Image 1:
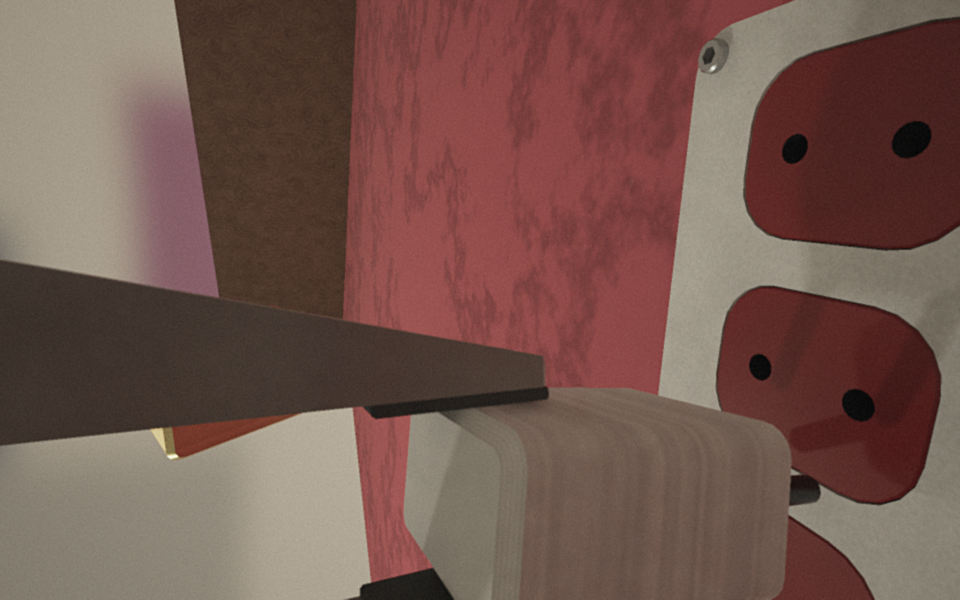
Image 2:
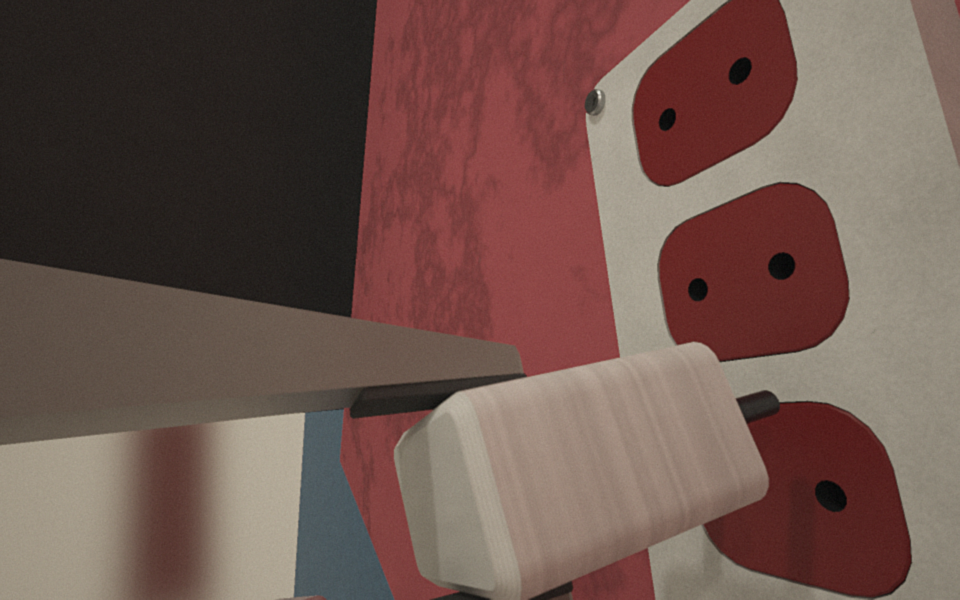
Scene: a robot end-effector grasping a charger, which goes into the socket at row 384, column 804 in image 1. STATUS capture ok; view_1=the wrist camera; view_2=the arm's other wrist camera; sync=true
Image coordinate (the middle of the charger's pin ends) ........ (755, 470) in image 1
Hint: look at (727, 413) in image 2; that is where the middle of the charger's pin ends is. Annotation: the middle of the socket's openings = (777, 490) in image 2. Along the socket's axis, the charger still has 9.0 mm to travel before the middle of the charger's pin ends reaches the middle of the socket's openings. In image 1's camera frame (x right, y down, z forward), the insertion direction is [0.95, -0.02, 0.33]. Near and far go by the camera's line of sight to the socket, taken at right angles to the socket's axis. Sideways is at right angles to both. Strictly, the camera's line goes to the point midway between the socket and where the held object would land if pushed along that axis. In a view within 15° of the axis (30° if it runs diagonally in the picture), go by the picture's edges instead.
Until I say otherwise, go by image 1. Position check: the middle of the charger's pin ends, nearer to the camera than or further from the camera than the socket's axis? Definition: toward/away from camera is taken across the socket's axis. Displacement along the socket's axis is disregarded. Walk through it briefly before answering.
Image 1: leading end at (755, 470), socket at (804, 384)
Image 2: leading end at (727, 413), socket at (777, 490)
Let g be the gap along the axis, d the offset away from image 1's camera, and s the offset downward in image 1
s ≈ 13.2 mm
In image 1 it looks 10.2 mm out along the axis: 0.64 g + 0.76 d - 0.07 s = 10.2
In image 2 it looks 2.2 mm out along the axis: 0.59 g - 0.79 d + 0.18 s = 2.2
Solving: g = 9.1 mm, d = 7.0 mm
Answer: further
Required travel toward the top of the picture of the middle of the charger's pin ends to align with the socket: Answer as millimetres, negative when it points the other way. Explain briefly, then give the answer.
Leading end at (755, 470), socket at (804, 384)
Gap along the axis ≈ 9.0 mm
Pushed straight in, it lands at (794, 463)
Its miss has a component of 78.4 px toward the bottom of the picture
Scale that way ≈ 5.94 px/mm
Offset = 78.4 / 5.94 = 13.2 mm
Answer: 13.2
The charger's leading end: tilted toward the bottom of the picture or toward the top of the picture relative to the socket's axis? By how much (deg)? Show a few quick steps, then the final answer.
Leading end at (755, 470)
50 mm back along its center line: (500, 489)
If it were straight, that would be at (488, 514)
The difference has a component of 25.4 px toward the top of the picture
At about 7.63 px/mm, that's 25.4 / 7.63 = 3.3 mm
Its rear end leans asin(3.3 / 50) = 4° that way, so its leading end points toward the bottom of the picture
Answer: down, 4°
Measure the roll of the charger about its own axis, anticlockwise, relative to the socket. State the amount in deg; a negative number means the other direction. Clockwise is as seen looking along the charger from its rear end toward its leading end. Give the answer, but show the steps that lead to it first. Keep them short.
Across its leading end, its midline runs from (755, 482) to (756, 458)
Matched to the socket, that would run from (753, 481) to (758, 459)
So it's rolled about 11° anticlockwise
Answer: 11
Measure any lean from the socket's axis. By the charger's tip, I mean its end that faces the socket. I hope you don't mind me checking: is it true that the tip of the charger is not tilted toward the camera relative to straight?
Yes
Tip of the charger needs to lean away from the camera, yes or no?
No
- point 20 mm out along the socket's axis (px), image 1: (714, 393)
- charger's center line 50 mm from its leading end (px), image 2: (488, 487)
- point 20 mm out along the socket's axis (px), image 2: (704, 509)
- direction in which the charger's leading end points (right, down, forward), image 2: [0.89, -0.12, 0.43]
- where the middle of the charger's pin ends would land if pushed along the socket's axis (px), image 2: (758, 409)
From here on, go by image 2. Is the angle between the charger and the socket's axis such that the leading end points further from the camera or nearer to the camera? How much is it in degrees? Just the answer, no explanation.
nearer, 5°
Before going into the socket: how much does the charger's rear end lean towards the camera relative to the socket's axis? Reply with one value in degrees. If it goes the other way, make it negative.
-5
